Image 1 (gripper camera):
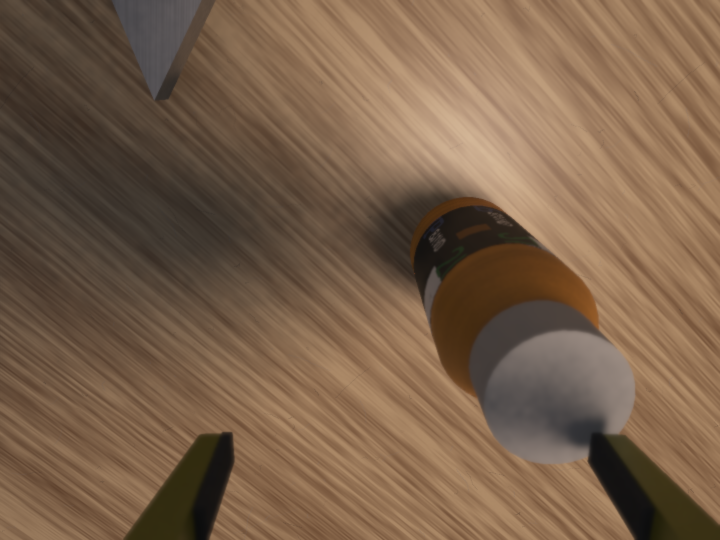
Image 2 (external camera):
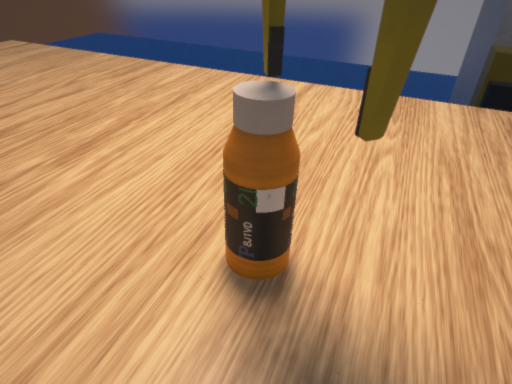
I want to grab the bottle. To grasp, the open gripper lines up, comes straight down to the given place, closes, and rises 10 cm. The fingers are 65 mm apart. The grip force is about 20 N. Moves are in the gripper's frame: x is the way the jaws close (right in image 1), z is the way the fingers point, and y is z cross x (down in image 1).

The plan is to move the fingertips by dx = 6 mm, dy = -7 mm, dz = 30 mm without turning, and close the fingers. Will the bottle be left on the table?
Yes
